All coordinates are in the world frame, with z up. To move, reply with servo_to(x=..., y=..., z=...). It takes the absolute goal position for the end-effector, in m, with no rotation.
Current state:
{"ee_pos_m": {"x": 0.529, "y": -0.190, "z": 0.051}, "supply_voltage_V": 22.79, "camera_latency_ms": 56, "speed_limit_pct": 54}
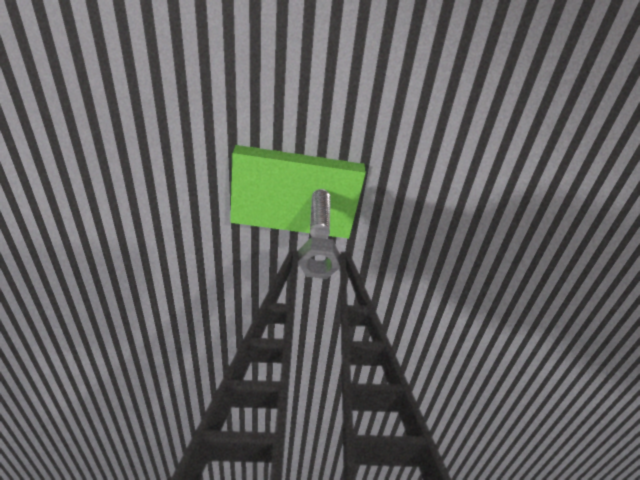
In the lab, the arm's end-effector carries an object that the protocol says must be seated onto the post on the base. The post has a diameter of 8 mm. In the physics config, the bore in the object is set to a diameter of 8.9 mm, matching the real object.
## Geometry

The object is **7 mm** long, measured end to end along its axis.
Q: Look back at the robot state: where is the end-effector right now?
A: {"x": 0.529, "y": -0.190, "z": 0.051}
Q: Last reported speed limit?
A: 54%
